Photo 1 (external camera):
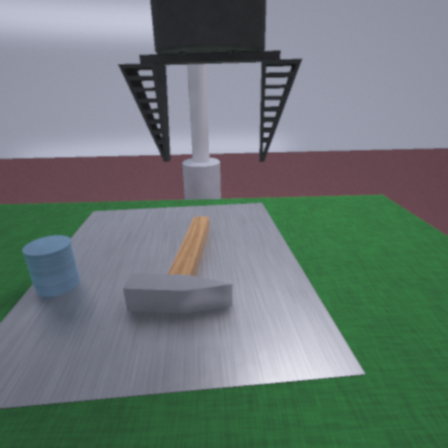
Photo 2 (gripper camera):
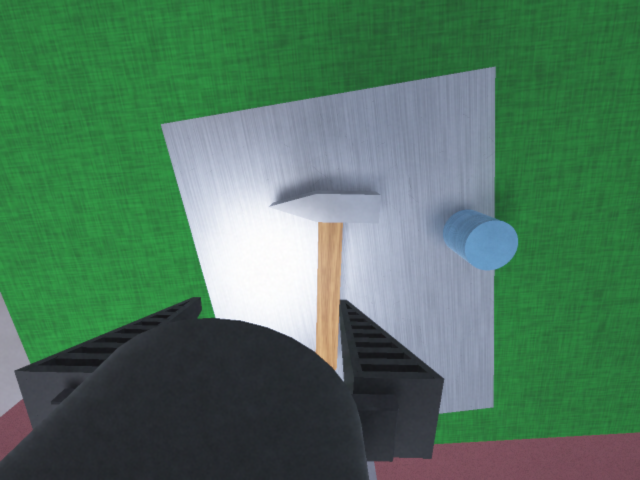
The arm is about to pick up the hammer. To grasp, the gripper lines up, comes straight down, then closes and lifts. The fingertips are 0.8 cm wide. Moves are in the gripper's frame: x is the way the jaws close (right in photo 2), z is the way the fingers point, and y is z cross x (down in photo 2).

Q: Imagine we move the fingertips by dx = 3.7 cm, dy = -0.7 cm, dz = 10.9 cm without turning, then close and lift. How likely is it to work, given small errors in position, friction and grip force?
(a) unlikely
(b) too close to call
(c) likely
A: c
